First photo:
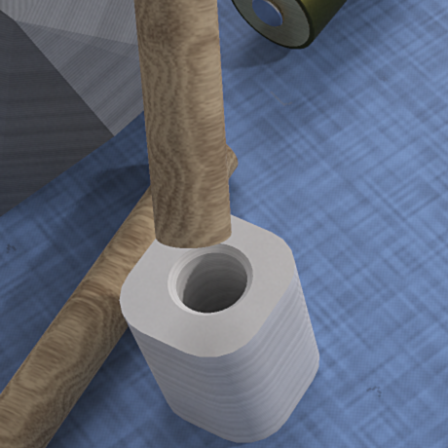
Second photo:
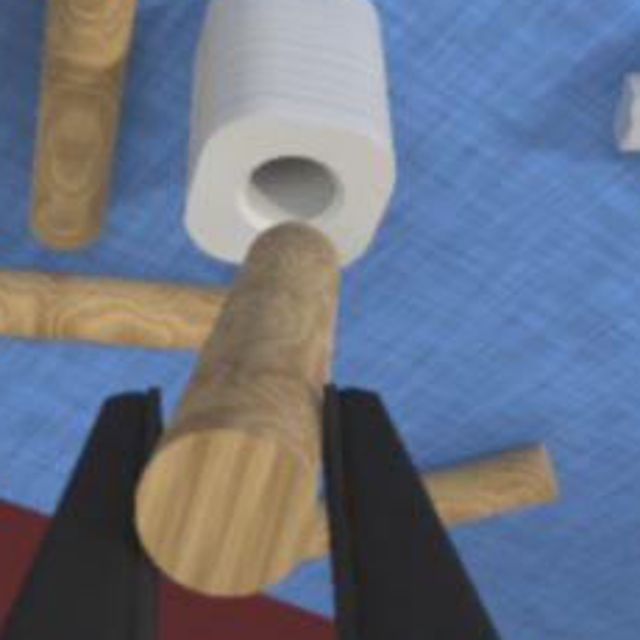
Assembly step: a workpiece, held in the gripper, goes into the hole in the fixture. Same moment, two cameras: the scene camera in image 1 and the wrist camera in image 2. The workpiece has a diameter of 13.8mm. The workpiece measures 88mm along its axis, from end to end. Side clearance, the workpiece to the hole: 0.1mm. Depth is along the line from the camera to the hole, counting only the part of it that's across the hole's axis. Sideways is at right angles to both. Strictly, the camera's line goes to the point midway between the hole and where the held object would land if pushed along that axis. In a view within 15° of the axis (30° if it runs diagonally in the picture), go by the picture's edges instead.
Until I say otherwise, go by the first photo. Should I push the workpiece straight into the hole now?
No. Swing the workpiece's rear end 15° to the left and 31° toward the viewer, pivoting on its leading end. Then push it straight in.
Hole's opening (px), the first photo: (210, 278)
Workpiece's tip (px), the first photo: (193, 234)
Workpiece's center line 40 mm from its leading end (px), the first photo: (176, 16)
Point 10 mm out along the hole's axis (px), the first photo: (199, 250)
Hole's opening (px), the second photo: (290, 196)
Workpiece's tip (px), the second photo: (292, 268)
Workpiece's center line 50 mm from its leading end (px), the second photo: (264, 369)
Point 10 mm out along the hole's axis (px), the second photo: (291, 243)
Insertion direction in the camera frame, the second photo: [0.00, -0.76, 0.65]
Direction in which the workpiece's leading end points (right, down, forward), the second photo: [0.08, -0.27, 0.96]
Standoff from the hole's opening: 15.2 mm
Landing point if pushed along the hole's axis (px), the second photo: (290, 196)
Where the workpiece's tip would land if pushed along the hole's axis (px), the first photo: (210, 278)
